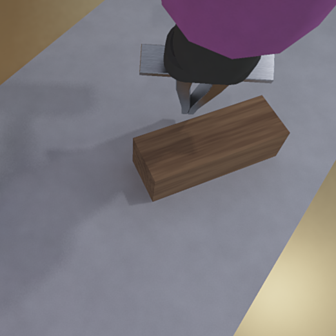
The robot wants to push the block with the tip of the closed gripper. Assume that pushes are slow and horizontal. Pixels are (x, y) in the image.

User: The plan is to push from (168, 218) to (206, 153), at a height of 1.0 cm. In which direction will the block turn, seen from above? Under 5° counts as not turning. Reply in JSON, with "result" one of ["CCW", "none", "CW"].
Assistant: {"result": "CW"}
